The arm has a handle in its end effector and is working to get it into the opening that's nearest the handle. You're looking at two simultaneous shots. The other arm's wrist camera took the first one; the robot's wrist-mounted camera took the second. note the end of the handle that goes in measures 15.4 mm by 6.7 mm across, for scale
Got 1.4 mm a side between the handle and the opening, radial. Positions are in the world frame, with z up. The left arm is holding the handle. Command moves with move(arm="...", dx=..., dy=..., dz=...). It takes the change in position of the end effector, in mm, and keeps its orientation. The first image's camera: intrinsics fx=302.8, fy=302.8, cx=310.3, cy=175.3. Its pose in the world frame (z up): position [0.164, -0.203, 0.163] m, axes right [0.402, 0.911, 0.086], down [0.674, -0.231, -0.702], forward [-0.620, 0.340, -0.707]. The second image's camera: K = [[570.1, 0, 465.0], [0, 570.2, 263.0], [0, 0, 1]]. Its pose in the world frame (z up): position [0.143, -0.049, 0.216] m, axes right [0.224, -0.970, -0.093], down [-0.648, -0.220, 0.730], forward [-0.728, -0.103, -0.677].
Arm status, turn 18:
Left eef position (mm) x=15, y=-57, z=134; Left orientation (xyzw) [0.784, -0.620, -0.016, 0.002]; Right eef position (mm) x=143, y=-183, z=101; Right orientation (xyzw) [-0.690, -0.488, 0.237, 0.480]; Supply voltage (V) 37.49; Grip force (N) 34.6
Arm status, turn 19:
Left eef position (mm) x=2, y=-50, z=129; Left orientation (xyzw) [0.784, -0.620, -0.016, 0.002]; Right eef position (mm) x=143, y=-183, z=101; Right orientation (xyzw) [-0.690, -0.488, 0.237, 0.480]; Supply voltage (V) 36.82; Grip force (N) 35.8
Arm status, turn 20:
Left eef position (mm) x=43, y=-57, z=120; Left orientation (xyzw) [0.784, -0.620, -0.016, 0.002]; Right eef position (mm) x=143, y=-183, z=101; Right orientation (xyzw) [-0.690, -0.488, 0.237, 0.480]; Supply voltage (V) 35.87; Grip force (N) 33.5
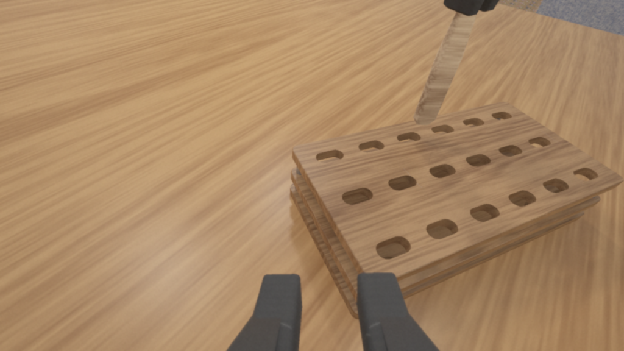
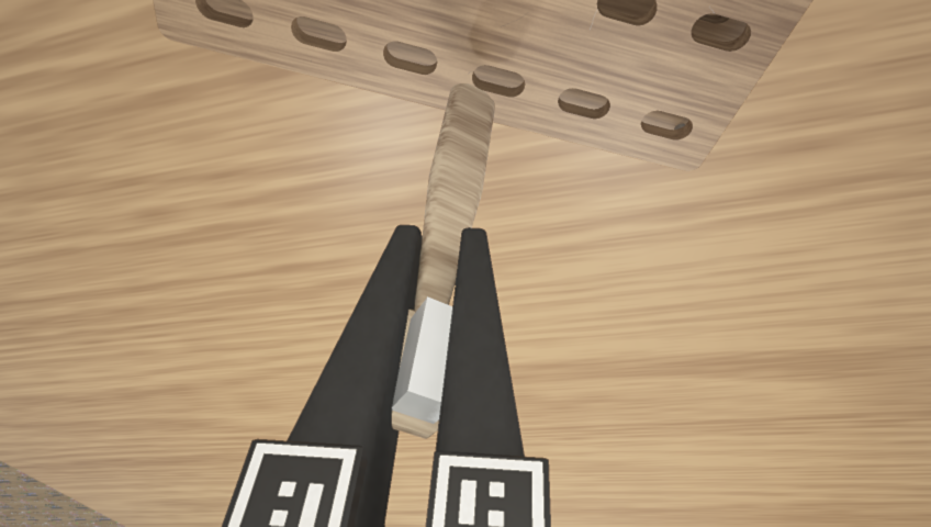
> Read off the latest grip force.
33.5 N
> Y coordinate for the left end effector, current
-57
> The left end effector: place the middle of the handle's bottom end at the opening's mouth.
move(arm="left", dx=0, dy=-7, dz=-10)
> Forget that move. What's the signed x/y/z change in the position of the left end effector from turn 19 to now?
x=41, y=-7, z=-9
